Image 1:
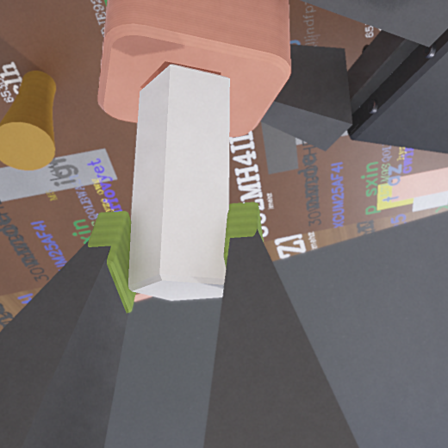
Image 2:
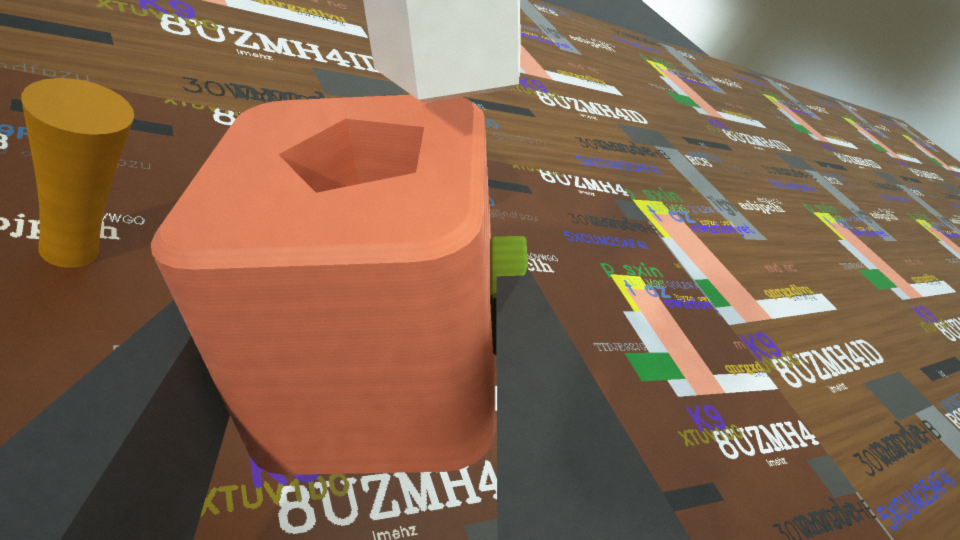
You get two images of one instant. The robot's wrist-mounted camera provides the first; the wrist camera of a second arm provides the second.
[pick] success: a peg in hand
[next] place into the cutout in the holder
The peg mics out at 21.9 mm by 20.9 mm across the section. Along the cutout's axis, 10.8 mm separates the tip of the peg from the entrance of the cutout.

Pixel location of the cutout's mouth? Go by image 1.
(185, 87)
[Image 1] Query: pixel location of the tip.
(189, 89)
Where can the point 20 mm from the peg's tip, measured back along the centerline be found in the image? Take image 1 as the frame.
(187, 166)
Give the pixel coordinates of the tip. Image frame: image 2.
(454, 73)
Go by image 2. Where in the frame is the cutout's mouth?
(356, 151)
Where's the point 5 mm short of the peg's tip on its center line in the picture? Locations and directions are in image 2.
(451, 37)
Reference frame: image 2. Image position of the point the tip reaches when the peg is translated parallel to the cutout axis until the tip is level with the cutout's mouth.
(460, 141)
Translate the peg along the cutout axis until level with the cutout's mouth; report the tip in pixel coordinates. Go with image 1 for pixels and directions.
(191, 51)
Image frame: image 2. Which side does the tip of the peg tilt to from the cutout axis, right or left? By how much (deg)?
0 degrees
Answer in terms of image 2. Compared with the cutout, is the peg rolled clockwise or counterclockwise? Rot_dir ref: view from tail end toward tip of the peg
Clockwise
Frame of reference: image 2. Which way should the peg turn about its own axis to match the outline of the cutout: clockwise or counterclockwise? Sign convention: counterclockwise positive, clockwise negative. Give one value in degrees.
3
